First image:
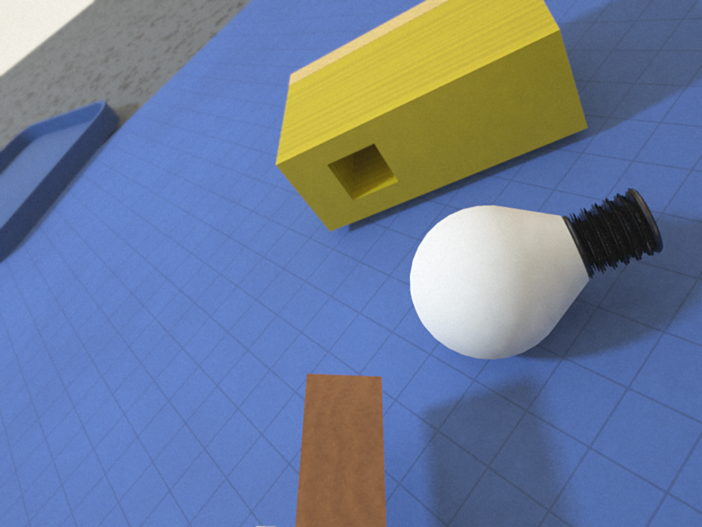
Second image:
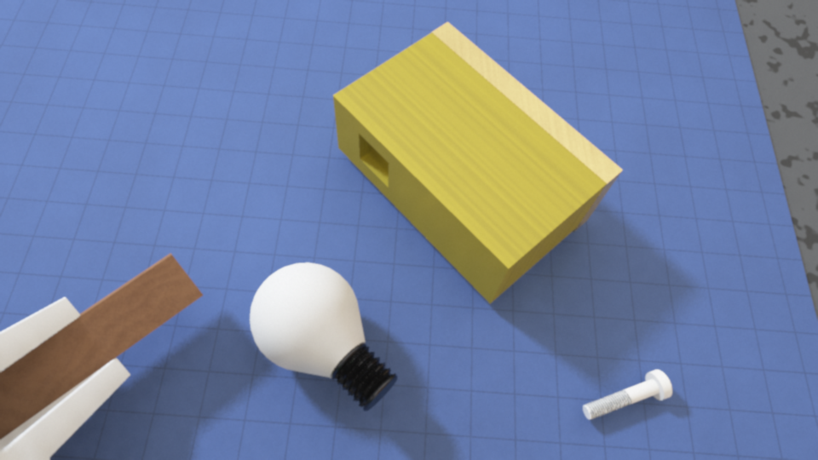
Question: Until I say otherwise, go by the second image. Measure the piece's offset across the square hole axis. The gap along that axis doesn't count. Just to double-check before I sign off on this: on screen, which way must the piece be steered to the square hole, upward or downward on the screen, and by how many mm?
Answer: Downward, 3.9 mm
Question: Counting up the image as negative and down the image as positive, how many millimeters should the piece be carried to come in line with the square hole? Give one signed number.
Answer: +3.9 mm
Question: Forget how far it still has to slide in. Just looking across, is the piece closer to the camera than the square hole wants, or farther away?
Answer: farther away
